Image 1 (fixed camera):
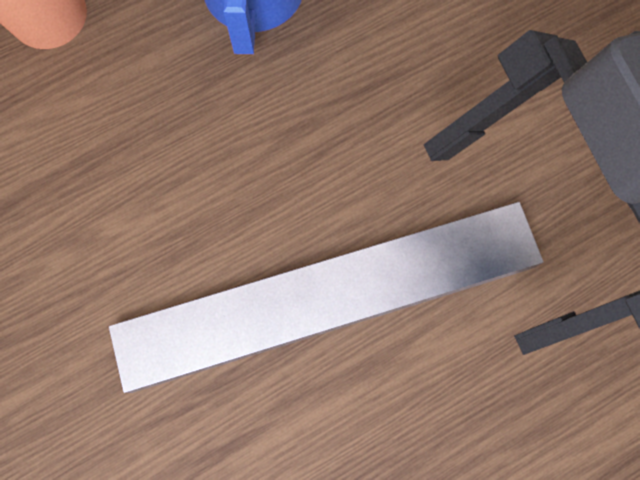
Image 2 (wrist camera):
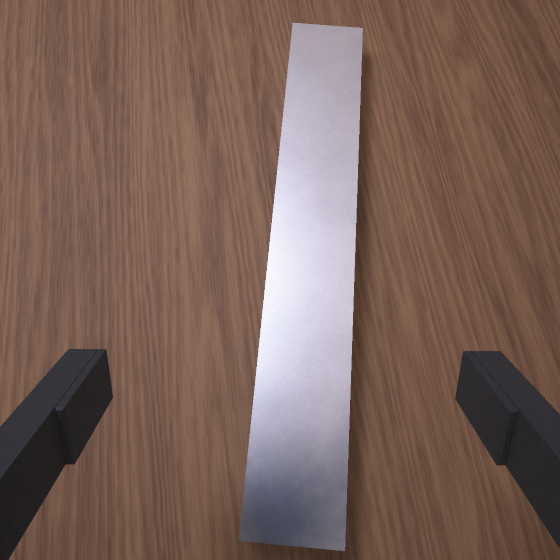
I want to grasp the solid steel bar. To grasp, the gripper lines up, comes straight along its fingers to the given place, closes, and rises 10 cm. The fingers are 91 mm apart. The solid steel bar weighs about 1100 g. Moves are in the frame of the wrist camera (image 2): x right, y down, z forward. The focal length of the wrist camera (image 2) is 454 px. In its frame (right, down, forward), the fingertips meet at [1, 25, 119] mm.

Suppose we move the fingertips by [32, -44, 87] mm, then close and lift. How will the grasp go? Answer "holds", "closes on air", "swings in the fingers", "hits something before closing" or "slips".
holds

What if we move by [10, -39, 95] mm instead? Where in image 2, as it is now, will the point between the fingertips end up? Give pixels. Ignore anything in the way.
[303, 248]

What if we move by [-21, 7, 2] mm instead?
[206, 398]
